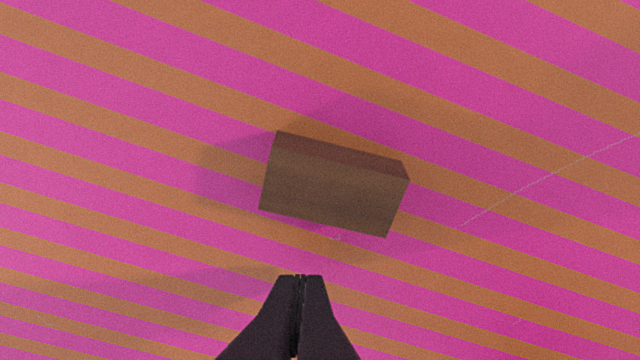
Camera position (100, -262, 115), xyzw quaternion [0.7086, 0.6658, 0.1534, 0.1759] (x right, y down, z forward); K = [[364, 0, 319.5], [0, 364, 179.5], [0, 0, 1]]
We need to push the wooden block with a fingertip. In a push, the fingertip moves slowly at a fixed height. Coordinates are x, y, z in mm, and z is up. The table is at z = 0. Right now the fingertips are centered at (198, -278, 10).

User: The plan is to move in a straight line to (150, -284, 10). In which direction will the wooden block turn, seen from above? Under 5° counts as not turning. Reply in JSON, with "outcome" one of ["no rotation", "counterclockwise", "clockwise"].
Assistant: {"outcome": "clockwise"}
